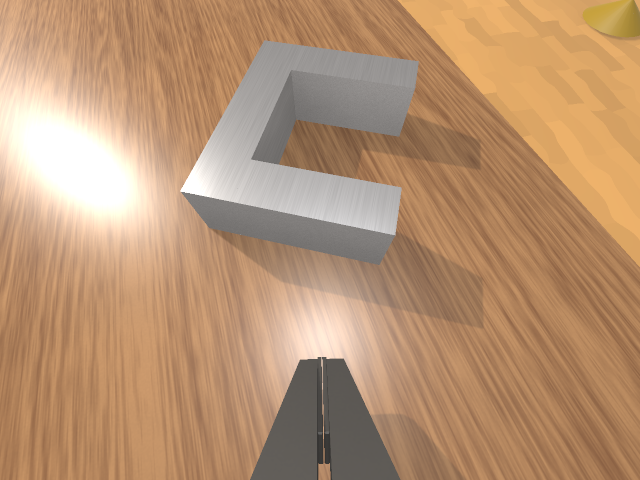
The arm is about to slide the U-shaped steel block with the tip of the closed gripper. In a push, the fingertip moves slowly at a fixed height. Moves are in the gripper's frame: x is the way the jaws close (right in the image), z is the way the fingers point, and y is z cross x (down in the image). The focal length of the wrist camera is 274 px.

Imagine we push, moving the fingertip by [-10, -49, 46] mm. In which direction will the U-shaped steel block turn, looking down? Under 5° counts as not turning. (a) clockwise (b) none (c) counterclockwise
b

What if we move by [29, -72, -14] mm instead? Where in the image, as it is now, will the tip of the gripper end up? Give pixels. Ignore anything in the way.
[478, 101]

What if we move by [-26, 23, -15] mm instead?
[231, 477]
